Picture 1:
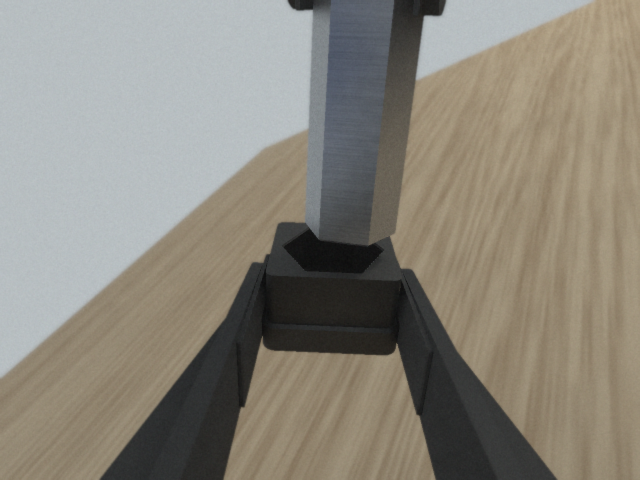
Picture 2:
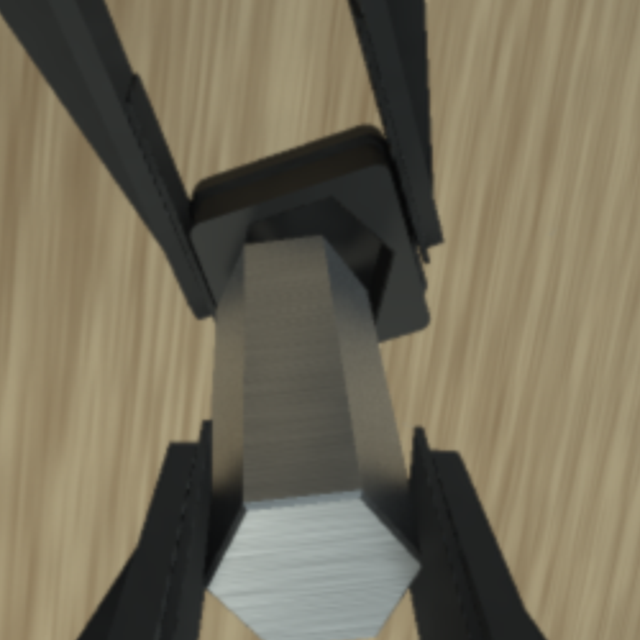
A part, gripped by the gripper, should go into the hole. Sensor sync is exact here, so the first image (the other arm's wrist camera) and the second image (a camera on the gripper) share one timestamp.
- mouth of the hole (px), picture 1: (333, 247)
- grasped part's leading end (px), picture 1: (349, 229)
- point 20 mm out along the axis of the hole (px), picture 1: (337, 178)
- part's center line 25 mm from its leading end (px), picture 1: (357, 134)
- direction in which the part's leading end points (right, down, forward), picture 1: [-0.05, 0.92, 0.39]
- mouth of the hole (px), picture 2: (312, 278)
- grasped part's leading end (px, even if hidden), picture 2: (290, 298)
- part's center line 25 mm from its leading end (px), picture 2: (297, 378)
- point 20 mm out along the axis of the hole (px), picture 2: (317, 324)
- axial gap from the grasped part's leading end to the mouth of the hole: 5.8 mm
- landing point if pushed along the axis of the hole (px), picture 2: (290, 286)
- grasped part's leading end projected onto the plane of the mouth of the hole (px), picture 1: (347, 248)

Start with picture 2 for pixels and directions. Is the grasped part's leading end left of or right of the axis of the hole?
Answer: left

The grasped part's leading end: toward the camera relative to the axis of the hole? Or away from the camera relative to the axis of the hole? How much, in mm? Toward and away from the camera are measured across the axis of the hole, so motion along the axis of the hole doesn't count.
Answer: away, 1.1 mm

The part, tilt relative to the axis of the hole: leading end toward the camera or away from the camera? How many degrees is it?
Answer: toward, 6°

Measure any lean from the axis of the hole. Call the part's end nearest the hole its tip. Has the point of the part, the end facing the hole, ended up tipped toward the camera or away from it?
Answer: Toward the camera

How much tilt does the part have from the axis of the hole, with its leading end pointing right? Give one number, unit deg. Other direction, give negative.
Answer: -1

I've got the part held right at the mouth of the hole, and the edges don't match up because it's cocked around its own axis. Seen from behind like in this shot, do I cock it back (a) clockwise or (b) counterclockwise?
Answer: b
